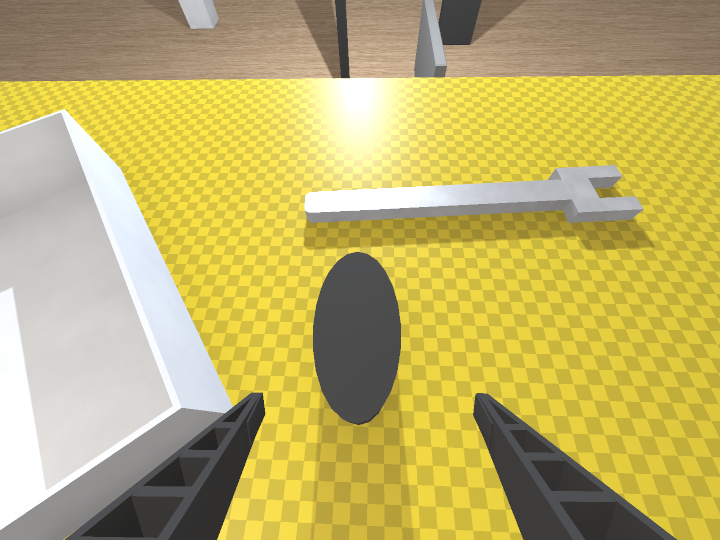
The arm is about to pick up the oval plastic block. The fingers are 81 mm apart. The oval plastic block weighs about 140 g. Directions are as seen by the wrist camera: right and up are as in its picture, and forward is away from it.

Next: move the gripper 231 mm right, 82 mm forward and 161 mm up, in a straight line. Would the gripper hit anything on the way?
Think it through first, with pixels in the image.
Path of the gripper's tip: [368, 403] to [713, 105]
Height above the table: 75 mm to 75 mm
Nothing is in the way.
Answer: No

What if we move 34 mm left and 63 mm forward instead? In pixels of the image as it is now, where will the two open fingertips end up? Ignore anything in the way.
[242, 355] and [376, 356]

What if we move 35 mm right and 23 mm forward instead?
[354, 380] and [530, 381]

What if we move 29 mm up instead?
[264, 329] and [474, 328]

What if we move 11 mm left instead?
[236, 402] and [445, 403]

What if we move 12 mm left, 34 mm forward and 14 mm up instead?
[262, 345] and [424, 345]

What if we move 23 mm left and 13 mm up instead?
[205, 370] and [414, 370]

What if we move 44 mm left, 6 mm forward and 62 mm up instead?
[162, 244] and [359, 242]

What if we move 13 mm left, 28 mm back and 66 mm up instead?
[188, 220] and [467, 217]
